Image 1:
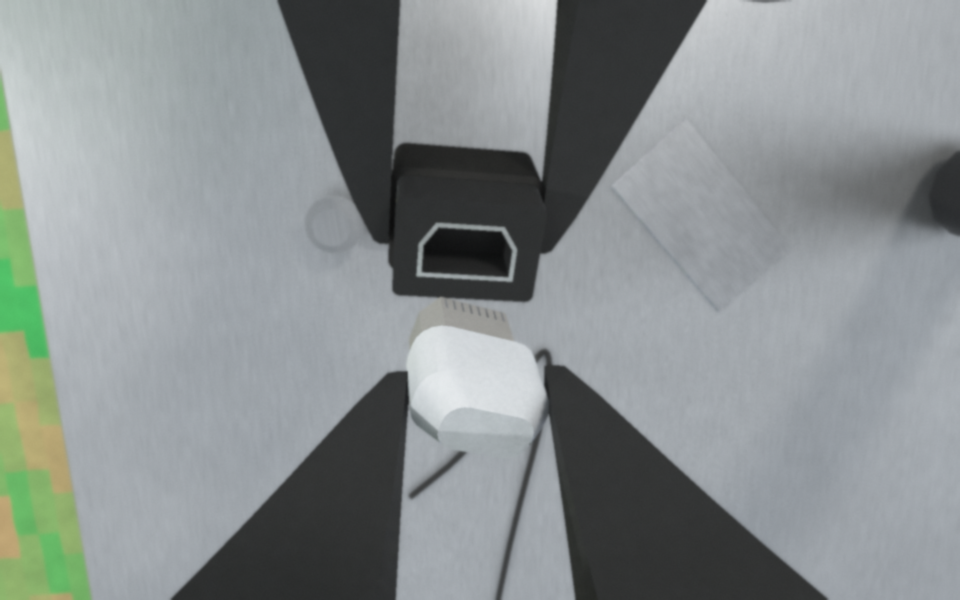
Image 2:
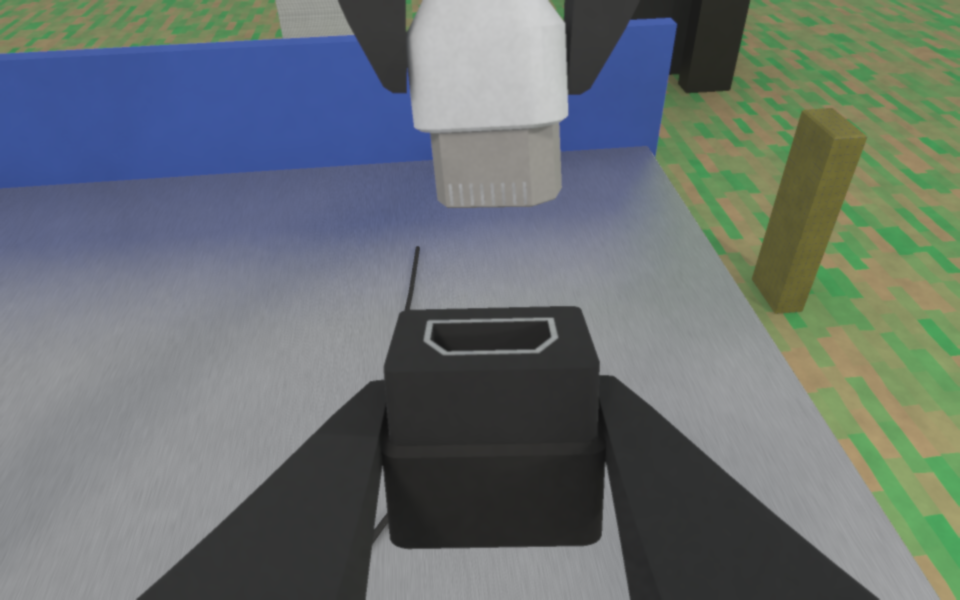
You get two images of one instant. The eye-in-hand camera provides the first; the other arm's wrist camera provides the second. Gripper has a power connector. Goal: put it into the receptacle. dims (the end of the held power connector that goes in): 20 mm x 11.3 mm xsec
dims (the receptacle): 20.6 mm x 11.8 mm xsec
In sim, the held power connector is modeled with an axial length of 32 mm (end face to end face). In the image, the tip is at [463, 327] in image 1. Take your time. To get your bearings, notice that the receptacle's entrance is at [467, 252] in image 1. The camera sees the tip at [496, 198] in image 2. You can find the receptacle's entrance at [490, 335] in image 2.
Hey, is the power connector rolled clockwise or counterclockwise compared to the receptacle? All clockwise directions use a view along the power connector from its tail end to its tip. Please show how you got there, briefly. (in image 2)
Across its tip, its midline runs from [439, 200] to [556, 197]
Matched to the receptacle, that would run from [437, 203] to [557, 193]
So it's rolled about 14° clockwise
=> clockwise
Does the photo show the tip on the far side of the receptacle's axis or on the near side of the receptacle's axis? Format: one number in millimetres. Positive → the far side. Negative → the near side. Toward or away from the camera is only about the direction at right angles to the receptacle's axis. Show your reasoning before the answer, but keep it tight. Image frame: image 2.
Image 2: tip at [496, 198], receptacle at [490, 335]
Image 1: tip at [463, 327], receptacle at [467, 252]
Let g be the gap along the axis, d the offset away from image 2's camera, and s the offset to the right in image 2
s ≈ 1.6 mm
In image 2 it looks 22.7 mm out along the axis: 0.91 g + 0.42 d = 22.7
In image 1 it looks 15.1 mm out along the axis: 0.46 g + 0.86 d - 0.2 s = 15.1
Solving: g = 22.1 mm, d = 6.1 mm
=> 6.1
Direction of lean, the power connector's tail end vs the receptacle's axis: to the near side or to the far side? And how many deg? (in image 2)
near side, 1 degree
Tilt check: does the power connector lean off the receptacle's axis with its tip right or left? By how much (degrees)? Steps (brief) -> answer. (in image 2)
Tip at [496, 198]
20 mm back along its center line: [487, 73]
If it were straight, that would be at [494, 72]
The difference has a component of 7.4 px left
At about 6.44 px/mm, that's 7.4 / 6.44 = 1.1 mm
Its tail end leans asin(1.1 / 20) = 3° that way, so its tip points right
=> right, 3 degrees
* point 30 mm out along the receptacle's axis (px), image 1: [477, 324]
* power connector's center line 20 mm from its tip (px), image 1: [476, 387]
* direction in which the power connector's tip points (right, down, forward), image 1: [-0.13, -0.50, 0.85]
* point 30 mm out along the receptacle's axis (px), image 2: [486, 158]
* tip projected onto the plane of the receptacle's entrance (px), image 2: [499, 321]
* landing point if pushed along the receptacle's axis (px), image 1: [458, 274]
